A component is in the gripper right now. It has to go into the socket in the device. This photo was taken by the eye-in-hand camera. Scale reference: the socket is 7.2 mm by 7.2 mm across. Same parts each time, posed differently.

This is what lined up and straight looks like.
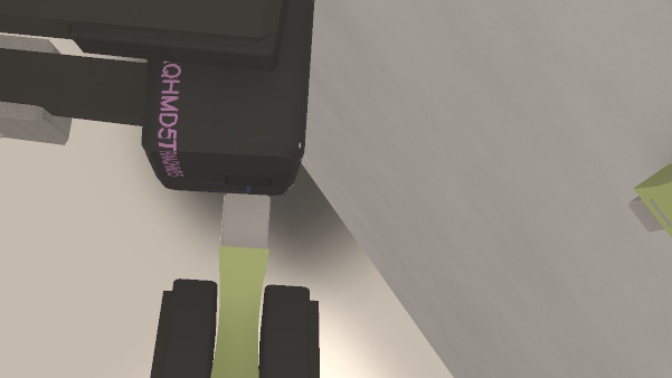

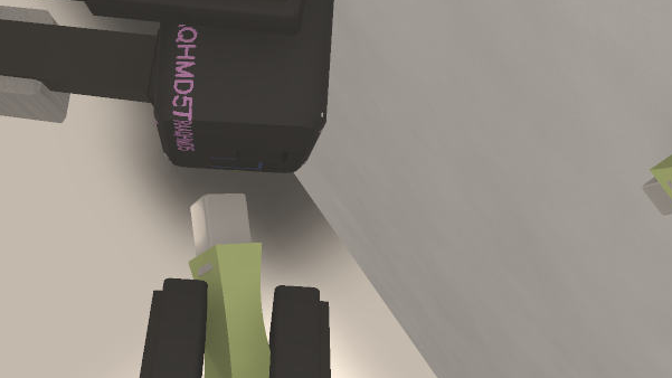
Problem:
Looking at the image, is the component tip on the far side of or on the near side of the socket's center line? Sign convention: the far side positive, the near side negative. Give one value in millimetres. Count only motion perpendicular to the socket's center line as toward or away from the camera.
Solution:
6.8
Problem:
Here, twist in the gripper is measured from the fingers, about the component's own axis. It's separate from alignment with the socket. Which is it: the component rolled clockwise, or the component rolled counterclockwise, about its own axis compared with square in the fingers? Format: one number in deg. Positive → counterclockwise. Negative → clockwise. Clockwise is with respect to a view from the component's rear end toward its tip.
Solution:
-22
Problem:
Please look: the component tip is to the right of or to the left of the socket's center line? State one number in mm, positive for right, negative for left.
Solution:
-6.2
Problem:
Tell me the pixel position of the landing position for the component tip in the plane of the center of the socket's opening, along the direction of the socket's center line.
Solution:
(219, 164)
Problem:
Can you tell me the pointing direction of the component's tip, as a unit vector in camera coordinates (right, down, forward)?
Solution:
[-0.11, -0.99, 0.12]

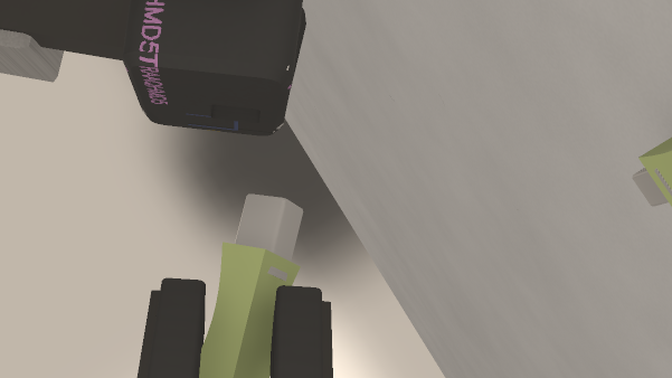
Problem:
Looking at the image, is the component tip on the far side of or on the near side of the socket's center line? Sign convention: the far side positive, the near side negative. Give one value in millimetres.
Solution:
6.2
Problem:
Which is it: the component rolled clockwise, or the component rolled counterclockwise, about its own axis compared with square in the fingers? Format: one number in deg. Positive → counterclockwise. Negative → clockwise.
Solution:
30
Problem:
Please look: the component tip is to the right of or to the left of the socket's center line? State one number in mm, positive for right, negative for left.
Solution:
7.6
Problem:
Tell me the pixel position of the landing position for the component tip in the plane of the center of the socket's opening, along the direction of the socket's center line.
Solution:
(284, 131)
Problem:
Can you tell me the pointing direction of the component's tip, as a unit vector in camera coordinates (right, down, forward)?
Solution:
[0.25, -0.97, 0.03]

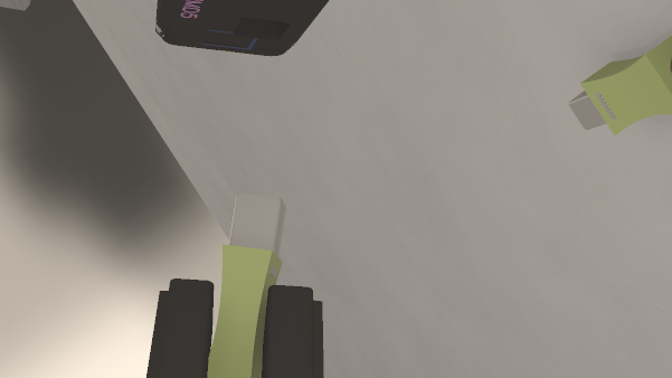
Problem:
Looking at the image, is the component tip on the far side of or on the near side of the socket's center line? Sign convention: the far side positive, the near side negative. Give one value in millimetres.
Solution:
5.2
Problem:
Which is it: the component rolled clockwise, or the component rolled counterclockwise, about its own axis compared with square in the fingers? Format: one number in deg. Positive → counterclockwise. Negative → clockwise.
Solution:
10
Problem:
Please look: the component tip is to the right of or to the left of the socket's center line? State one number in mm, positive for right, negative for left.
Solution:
1.9
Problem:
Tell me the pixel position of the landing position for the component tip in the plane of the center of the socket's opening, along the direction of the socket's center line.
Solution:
(272, 42)
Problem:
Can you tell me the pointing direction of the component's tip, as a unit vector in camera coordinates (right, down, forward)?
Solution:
[0.16, -0.99, 0.03]

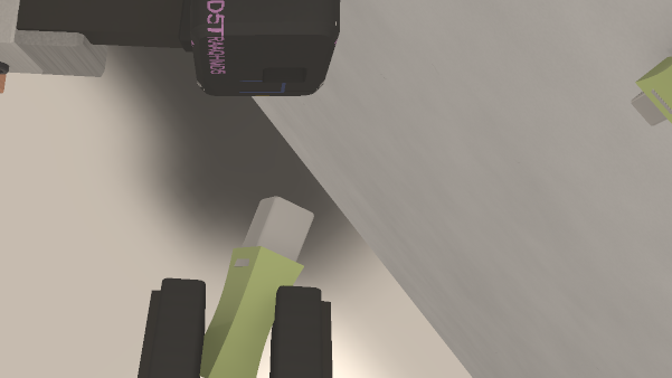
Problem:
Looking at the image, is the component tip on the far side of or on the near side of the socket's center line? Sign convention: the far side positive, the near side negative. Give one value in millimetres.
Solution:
-9.7
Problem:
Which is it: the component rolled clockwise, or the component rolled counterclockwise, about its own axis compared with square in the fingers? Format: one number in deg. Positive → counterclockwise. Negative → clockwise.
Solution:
-21
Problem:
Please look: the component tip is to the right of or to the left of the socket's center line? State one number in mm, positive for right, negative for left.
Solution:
0.8
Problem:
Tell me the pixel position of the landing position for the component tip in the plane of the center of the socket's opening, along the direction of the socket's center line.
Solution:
(289, 53)
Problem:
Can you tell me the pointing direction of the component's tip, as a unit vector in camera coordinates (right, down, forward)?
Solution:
[0.38, -0.93, 0.05]
